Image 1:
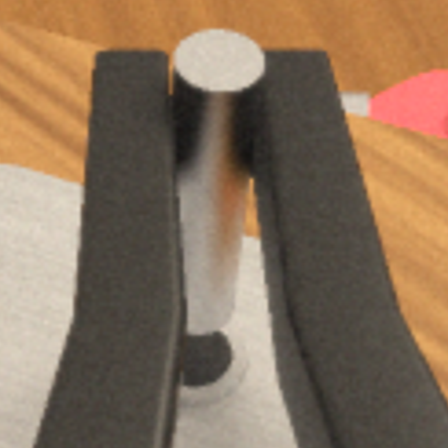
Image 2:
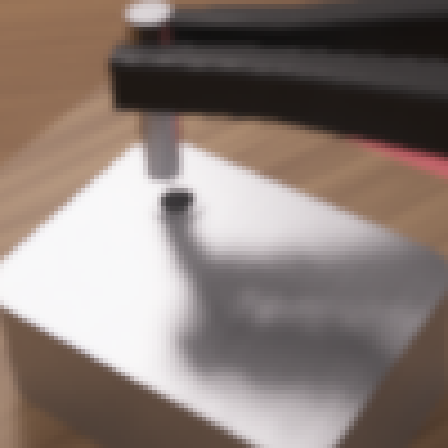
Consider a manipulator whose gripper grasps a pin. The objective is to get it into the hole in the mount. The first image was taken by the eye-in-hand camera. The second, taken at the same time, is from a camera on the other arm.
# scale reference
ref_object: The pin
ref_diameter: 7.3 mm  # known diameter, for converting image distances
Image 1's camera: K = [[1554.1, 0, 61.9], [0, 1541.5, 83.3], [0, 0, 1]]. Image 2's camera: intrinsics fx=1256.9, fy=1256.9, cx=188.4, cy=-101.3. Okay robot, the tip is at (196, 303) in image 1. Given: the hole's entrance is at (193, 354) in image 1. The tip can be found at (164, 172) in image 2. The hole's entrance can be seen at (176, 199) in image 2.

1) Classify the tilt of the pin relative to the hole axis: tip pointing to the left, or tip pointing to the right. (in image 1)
Left

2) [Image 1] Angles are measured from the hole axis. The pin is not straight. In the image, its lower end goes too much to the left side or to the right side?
left

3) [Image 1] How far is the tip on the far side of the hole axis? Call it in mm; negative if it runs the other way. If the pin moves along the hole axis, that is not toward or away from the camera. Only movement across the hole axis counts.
1.9

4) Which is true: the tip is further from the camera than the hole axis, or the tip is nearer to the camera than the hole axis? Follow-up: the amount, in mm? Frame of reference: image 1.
Further, 1.9 mm

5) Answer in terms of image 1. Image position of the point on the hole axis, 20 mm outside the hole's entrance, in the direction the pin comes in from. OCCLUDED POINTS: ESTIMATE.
(185, 223)

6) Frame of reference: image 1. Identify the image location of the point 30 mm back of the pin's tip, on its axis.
(217, 81)

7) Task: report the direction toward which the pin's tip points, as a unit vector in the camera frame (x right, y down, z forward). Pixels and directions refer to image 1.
[0.00, 0.71, 0.70]

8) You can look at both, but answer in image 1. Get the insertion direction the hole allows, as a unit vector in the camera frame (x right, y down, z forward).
[0.10, 0.71, 0.70]

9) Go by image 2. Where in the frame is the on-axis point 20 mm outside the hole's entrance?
(166, 110)

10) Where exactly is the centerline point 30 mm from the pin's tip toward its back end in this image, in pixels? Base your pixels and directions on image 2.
(150, 25)

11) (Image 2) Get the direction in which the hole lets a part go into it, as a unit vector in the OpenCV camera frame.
[0.09, 0.88, 0.46]

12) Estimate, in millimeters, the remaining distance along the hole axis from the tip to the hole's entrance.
5.6 mm

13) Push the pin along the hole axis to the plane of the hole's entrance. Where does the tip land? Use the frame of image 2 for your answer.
(167, 196)

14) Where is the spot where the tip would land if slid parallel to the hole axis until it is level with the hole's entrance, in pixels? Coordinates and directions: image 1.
(198, 338)
